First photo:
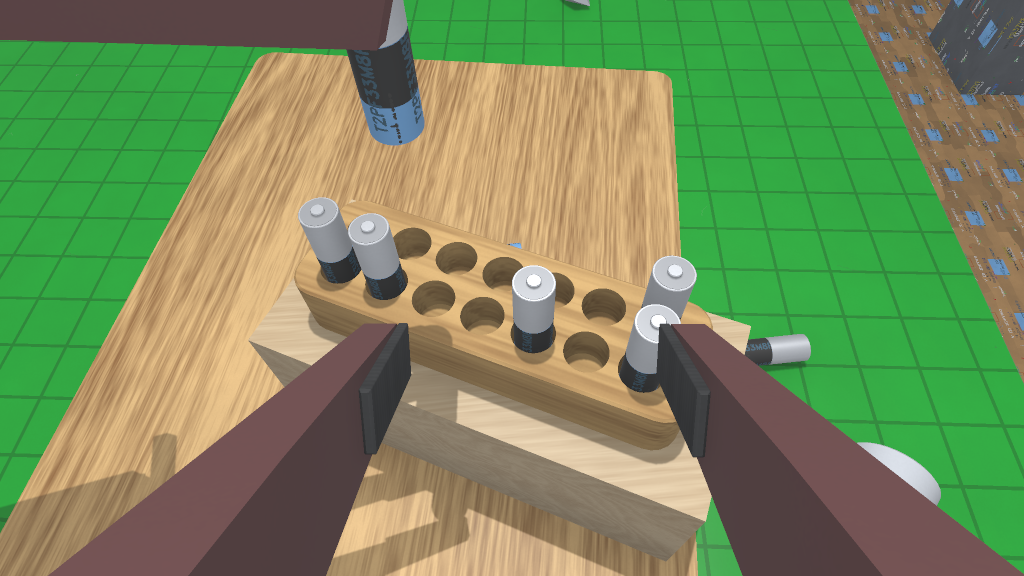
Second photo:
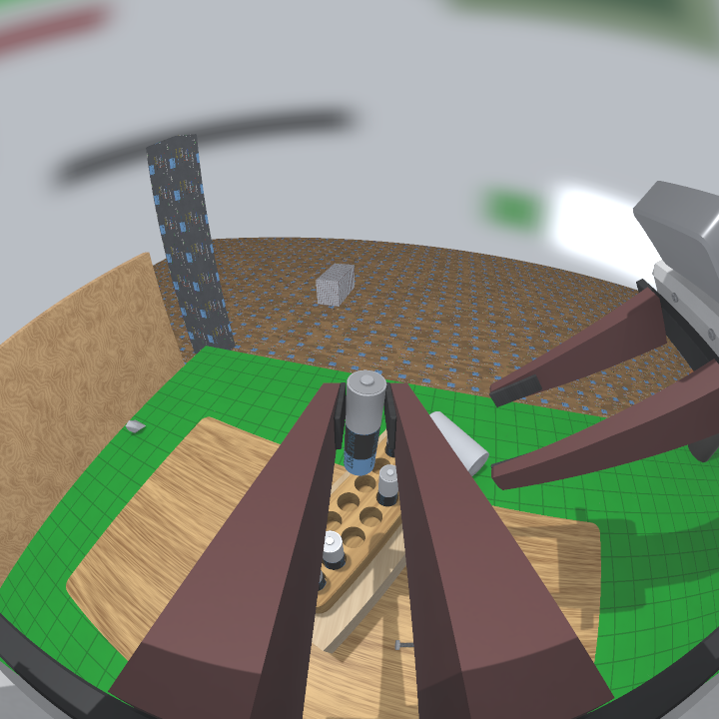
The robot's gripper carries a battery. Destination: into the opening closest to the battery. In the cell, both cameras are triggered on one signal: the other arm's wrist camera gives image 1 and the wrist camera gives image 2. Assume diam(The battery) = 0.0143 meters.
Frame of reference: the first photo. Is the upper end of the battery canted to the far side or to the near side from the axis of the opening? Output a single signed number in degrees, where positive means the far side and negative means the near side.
-4
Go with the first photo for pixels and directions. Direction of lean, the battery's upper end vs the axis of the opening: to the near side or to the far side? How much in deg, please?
Near side, 4°
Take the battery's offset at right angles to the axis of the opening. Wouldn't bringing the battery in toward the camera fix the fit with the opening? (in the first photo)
No
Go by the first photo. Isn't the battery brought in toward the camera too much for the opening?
Yes
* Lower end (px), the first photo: [397, 125]
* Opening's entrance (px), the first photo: [433, 298]
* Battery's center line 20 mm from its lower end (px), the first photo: [382, 62]
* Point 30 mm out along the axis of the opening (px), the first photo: [422, 250]
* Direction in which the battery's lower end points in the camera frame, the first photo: [0.01, 0.50, 0.87]
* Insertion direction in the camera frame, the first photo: [0.02, 0.56, 0.83]
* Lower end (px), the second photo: [359, 463]
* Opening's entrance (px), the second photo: [353, 537]
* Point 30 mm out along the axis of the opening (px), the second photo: [351, 519]
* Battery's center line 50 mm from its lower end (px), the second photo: [366, 381]
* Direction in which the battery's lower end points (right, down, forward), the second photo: [-0.05, 0.80, 0.60]
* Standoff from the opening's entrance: 89 mm
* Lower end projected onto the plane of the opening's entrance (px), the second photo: [360, 535]
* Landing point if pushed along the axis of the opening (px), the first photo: [438, 308]
